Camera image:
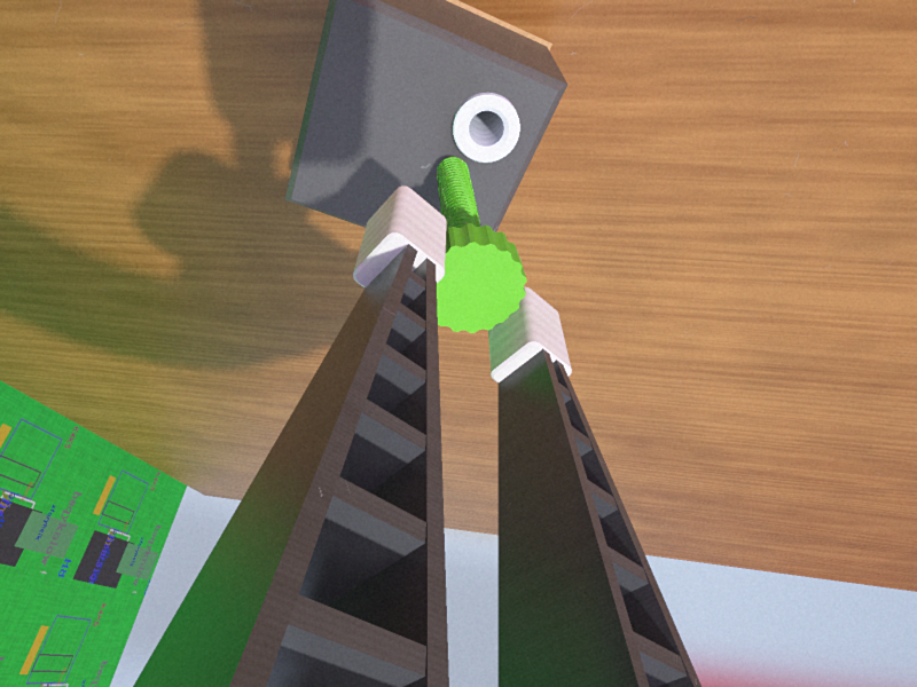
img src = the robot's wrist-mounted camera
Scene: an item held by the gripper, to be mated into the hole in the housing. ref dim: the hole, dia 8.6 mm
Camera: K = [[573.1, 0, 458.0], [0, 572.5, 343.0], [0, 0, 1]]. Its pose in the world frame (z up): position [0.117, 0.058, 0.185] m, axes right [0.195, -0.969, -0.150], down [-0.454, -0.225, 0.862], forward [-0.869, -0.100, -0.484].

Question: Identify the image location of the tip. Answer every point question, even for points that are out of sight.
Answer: [452, 171]
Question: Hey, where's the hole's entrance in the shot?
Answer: [486, 130]
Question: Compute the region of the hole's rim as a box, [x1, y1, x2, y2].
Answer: [468, 111, 504, 148]
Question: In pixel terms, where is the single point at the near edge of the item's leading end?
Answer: [451, 156]
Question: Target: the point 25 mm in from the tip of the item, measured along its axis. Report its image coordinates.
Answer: [460, 219]
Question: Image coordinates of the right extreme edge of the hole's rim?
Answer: [504, 129]
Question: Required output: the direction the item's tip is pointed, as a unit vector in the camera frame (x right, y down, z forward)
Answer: [-0.08, -0.63, 0.77]
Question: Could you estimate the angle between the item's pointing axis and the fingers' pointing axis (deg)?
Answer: 5
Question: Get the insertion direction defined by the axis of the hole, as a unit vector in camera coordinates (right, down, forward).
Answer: [0.00, -0.62, 0.78]
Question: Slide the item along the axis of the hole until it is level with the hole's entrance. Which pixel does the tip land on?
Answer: [452, 168]
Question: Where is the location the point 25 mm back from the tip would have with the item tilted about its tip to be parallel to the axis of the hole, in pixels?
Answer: [451, 217]
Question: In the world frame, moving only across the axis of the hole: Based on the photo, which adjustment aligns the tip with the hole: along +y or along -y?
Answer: -y
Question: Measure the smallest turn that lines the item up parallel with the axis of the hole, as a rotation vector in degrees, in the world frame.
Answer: [-4, 0, 2]
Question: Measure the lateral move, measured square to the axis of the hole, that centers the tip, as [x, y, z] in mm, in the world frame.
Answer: [9.9, -5.7, -4.7]
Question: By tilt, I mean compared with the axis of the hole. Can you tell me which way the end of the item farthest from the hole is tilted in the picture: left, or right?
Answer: Right
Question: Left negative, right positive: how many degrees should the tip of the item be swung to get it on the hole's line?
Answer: 4°
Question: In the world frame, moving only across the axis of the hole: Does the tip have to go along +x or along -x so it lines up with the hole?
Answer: +x
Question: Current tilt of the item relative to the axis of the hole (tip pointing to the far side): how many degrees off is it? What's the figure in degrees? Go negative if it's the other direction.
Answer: -1
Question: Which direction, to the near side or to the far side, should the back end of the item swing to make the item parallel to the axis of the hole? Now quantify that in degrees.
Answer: 1° to the near side
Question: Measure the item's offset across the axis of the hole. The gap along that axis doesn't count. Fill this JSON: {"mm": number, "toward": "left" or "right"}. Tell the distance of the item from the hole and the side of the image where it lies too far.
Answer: {"mm": 8.6, "toward": "left"}
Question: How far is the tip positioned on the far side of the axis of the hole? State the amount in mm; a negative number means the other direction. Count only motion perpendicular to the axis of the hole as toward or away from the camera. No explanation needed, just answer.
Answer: 8.9
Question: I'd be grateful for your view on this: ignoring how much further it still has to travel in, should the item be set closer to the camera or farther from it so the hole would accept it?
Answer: closer
